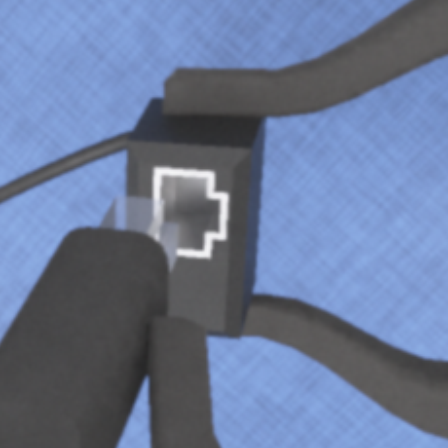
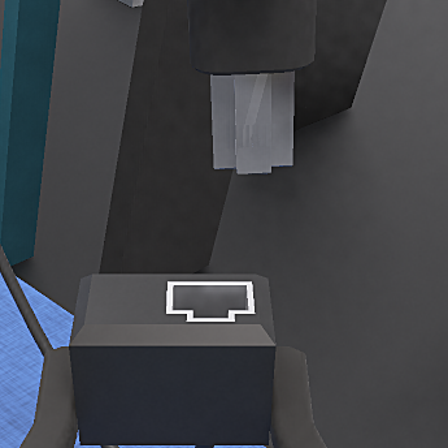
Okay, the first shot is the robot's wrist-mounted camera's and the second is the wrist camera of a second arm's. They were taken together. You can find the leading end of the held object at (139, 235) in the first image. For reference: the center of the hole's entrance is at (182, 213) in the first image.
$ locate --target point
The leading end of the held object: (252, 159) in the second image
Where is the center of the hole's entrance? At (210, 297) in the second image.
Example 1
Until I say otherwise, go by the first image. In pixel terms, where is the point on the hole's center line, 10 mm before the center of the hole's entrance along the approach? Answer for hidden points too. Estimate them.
(172, 238)

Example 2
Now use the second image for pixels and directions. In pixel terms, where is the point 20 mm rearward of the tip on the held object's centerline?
(250, 20)

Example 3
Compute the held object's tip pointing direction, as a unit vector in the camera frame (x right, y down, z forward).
[0.05, 0.79, 0.62]

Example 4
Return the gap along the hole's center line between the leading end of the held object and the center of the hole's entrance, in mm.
23.3 mm

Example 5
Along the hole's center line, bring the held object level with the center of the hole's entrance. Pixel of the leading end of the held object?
(246, 289)

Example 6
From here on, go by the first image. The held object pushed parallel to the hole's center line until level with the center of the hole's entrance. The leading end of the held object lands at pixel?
(168, 175)

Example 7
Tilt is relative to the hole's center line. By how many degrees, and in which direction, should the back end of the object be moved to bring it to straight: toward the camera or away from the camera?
3.3°, toward the camera

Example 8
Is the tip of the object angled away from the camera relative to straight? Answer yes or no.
no

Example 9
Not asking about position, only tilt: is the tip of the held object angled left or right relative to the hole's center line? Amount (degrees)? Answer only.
right, 0.7 deg

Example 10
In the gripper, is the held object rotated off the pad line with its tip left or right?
right

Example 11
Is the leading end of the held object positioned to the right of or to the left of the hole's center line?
left

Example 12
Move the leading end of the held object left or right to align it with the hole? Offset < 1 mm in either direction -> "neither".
right

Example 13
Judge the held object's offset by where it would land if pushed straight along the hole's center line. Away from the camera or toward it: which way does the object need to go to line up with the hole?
away

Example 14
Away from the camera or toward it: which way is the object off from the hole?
toward

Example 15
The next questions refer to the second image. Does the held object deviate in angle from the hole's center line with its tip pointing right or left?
right

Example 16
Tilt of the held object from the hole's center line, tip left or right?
right

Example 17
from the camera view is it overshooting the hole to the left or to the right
to the right

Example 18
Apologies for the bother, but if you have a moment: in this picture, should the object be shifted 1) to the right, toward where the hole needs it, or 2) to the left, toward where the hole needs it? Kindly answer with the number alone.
2
